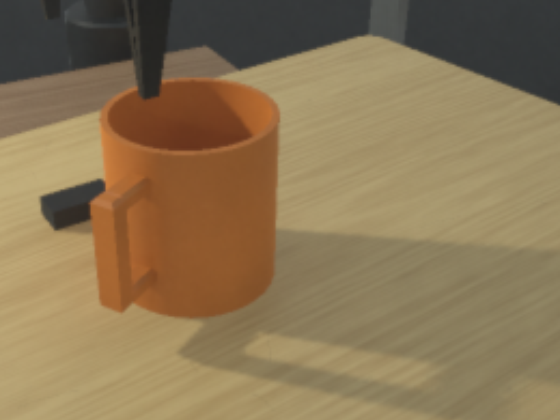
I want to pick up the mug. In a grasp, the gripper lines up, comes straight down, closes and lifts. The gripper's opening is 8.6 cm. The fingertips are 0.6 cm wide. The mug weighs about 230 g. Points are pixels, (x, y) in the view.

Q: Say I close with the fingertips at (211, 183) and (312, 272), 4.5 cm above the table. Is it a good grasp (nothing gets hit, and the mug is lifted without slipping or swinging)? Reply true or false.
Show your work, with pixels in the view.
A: Way in: clear.
The fingers overlap it by 4.3 cm from their tips.
Width at the pads: 0.7 cm
Once gripped, the pads press on it head-on.
Weight: about 230 g
Center of mass: (185, 211), 3.9 cm horizontally from the middle of where it's gripped
The pads can hold that.
Answer: true
